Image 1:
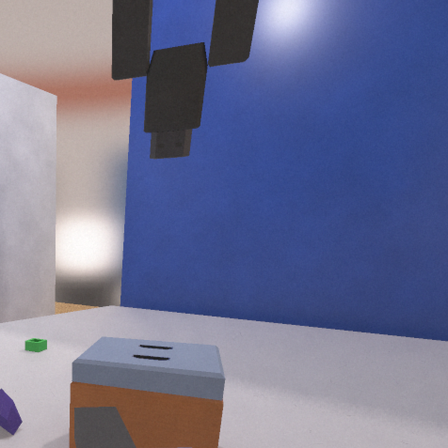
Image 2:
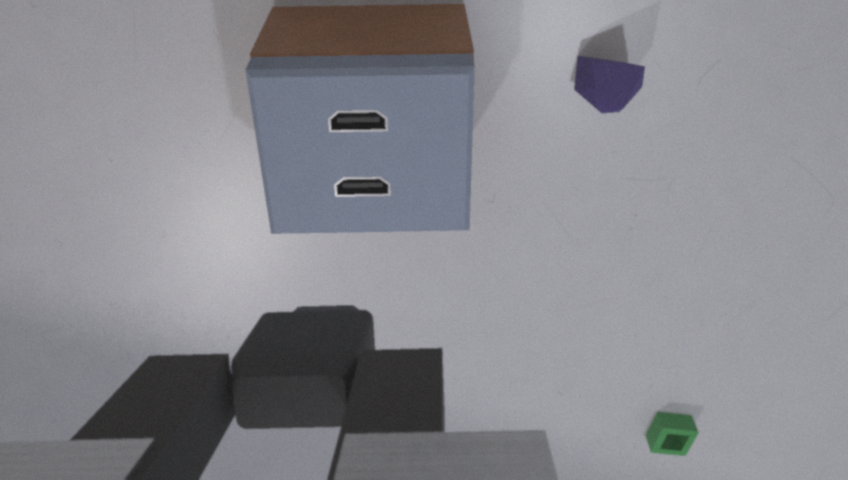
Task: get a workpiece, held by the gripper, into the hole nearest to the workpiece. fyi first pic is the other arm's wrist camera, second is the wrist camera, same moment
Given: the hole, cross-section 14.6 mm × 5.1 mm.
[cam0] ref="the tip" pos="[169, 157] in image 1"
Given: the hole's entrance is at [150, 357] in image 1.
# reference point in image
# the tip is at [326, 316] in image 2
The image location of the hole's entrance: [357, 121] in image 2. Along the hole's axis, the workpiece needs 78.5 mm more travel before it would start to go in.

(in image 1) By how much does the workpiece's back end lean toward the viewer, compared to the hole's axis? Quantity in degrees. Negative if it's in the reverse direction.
20

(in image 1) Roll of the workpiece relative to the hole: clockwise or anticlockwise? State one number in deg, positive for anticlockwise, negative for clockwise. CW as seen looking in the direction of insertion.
2

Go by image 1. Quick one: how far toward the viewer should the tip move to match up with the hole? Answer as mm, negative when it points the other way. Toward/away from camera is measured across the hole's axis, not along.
0
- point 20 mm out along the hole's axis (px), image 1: [154, 311]
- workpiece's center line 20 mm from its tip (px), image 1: [174, 92]
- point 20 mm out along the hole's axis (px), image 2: [353, 157]
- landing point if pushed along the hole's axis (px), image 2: [353, 121]
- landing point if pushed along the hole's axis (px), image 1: [153, 358]

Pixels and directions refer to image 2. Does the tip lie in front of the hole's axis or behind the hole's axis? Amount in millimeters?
0 mm

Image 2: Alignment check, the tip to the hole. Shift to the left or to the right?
right

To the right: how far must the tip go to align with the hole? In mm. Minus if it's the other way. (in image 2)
1
